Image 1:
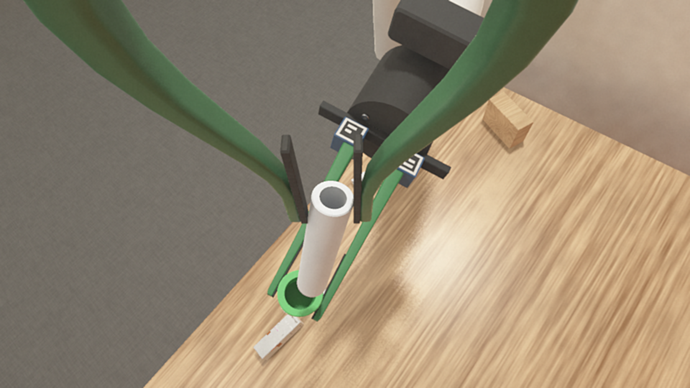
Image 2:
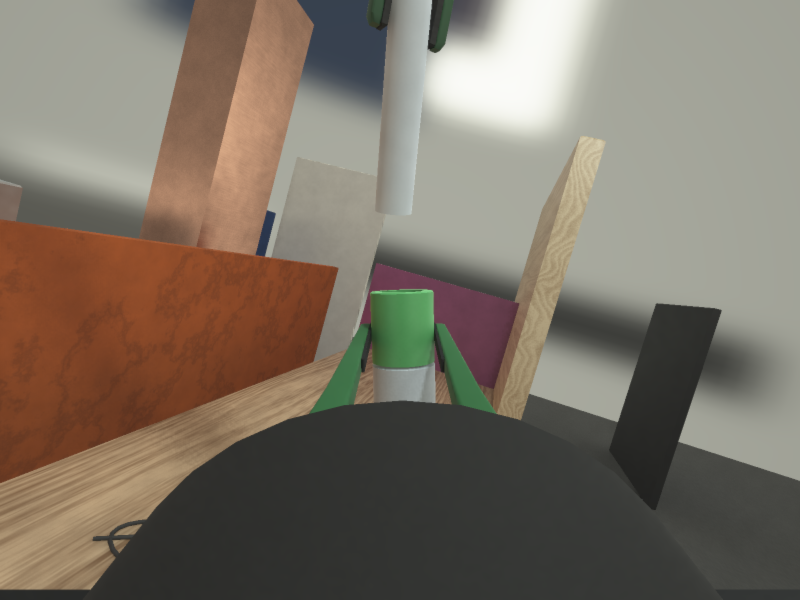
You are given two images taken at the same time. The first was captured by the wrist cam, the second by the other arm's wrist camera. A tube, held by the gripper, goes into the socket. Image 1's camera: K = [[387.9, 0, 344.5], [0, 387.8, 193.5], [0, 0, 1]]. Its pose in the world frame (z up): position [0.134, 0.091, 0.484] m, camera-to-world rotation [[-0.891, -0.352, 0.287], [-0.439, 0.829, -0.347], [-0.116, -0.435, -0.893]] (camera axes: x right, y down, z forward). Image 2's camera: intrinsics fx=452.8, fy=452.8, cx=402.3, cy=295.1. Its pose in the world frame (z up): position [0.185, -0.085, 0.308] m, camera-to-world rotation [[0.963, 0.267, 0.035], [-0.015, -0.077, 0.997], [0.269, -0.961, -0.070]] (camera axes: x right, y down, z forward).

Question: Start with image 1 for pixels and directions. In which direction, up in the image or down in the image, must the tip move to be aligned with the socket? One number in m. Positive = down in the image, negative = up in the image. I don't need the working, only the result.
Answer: 0.0026
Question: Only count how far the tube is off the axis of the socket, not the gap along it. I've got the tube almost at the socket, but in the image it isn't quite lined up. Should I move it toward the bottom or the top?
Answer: bottom
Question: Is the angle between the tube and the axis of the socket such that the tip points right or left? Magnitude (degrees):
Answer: left, 2 deg
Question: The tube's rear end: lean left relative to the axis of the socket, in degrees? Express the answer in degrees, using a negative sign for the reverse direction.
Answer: -2
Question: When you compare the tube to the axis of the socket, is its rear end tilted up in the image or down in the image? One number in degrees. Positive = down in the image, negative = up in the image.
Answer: -18
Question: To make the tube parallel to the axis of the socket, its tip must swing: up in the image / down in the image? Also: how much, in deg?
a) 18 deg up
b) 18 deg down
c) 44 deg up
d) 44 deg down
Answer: a
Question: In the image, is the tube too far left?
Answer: No
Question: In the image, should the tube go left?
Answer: Yes
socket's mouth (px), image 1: (300, 292)
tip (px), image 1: (312, 282)
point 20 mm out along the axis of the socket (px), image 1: (302, 290)
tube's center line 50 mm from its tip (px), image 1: (327, 221)
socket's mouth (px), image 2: (401, 291)
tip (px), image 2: (393, 211)
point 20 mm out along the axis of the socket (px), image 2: (400, 234)
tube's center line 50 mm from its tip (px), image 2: (406, 46)
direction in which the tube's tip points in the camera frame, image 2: [-0.09, 0.94, 0.34]
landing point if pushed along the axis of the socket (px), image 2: (395, 291)
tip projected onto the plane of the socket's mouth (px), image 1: (308, 287)
